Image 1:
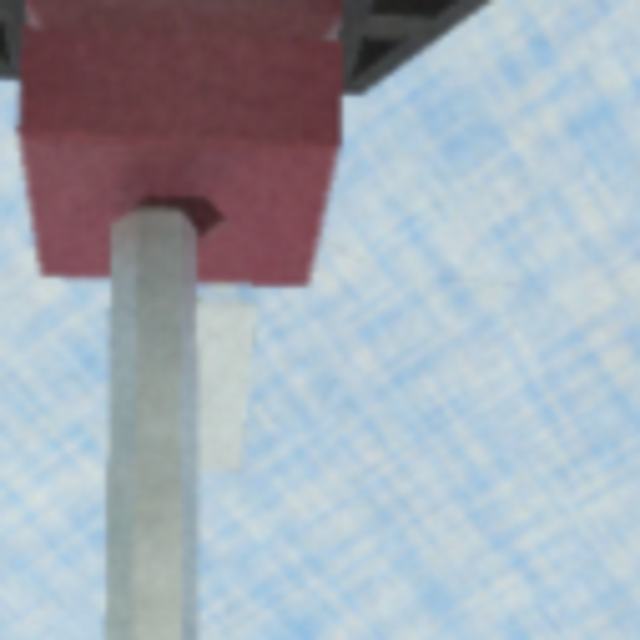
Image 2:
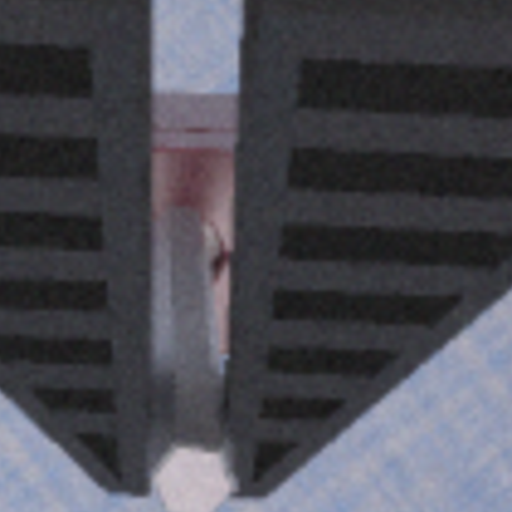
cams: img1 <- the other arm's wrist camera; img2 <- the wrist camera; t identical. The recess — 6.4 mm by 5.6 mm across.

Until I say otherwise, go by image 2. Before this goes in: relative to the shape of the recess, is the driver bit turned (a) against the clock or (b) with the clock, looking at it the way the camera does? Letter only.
b

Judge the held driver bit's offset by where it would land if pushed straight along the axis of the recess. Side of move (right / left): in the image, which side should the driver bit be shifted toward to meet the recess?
Right

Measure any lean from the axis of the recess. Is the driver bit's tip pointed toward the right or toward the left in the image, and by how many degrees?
Toward the left, 1.6°

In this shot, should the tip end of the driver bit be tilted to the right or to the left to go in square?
It should be tilted to the right.

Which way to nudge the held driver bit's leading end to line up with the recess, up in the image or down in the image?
Down

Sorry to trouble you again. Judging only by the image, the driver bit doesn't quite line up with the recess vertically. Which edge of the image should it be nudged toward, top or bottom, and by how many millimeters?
Bottom, 2 mm
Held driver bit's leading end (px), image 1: [154, 223]
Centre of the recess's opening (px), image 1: [176, 221]
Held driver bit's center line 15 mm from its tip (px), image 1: [152, 447]
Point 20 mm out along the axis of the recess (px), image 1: [167, 514]
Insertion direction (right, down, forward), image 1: [0.02, -0.96, 0.27]
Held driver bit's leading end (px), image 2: [178, 233]
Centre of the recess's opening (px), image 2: [192, 256]
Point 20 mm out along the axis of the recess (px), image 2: [191, 318]
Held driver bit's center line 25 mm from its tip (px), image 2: [183, 311]
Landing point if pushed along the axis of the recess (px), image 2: [178, 229]
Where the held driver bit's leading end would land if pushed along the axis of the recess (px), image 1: [155, 202]

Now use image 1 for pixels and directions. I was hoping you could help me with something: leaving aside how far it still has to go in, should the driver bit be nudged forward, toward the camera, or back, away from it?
back

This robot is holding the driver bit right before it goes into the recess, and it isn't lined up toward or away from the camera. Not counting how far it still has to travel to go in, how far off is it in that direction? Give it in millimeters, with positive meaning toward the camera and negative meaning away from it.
+2 mm
